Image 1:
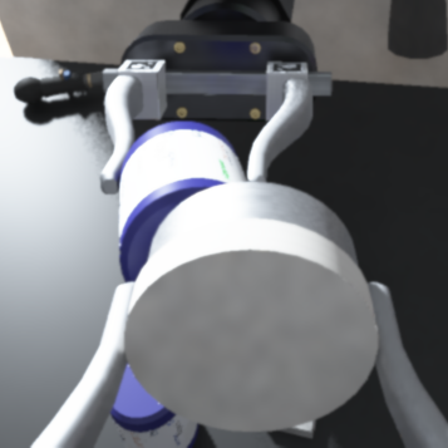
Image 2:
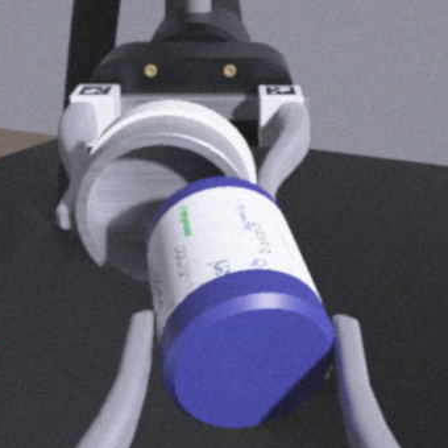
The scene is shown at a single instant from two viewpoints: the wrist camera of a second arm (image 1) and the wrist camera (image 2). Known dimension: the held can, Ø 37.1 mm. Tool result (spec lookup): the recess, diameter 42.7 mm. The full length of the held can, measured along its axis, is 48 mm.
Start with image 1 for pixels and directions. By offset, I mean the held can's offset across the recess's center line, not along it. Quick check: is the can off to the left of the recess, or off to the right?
It's off to the left.

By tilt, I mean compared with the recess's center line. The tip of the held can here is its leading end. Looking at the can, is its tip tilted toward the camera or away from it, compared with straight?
toward

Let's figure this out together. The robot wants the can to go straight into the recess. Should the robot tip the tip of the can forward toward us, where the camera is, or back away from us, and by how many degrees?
Back away from us, 9 degrees.

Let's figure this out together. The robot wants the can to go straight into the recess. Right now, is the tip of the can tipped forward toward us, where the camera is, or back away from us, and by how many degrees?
Forward toward us, 9 degrees.

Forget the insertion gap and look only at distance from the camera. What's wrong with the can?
Too far from the camera.

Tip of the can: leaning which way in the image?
Right

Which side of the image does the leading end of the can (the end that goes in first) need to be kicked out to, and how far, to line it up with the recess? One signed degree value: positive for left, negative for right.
11°

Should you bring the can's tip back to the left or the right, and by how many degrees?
The left, 11°
